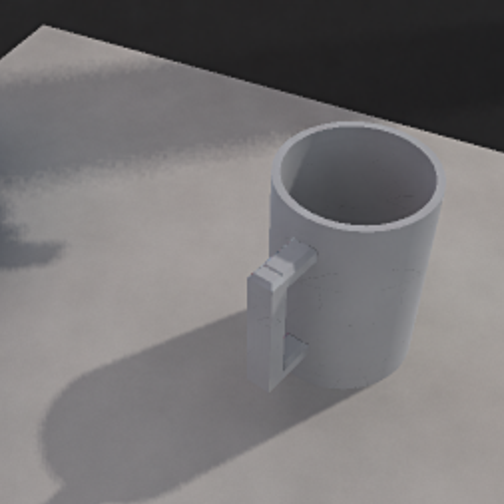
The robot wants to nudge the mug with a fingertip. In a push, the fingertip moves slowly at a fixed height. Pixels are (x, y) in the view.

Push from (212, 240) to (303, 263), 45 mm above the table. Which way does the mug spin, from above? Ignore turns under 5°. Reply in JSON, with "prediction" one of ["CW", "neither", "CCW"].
{"prediction": "neither"}
